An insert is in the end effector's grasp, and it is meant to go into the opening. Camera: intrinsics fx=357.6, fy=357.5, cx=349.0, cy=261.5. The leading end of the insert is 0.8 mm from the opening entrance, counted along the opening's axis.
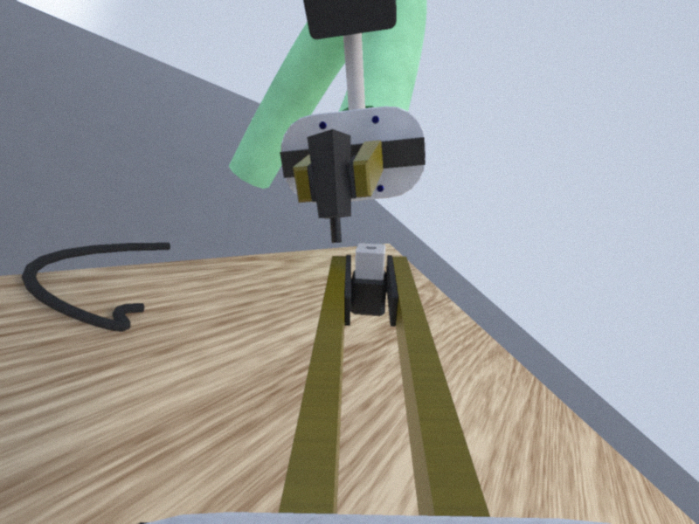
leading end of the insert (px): (336, 242)
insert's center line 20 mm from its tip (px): (333, 192)
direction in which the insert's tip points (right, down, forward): [0.07, 1.00, 0.05]
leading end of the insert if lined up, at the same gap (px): (371, 245)
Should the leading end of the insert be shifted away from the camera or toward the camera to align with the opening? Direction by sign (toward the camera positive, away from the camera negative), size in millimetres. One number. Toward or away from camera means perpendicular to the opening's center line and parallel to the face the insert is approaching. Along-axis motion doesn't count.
2.6
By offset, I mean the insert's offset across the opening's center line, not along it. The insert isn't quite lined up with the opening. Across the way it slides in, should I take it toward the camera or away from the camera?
toward
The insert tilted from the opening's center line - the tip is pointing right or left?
right
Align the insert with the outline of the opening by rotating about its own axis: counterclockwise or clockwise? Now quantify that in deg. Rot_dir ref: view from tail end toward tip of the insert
Hard to tell from this view: probably between 8° counterclockwise and 52° counterclockwise. A closer look or another angle would help.
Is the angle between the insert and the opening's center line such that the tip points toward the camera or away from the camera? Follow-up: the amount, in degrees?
17° toward
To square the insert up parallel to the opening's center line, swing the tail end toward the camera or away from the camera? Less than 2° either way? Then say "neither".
toward
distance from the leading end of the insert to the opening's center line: 13.9 mm
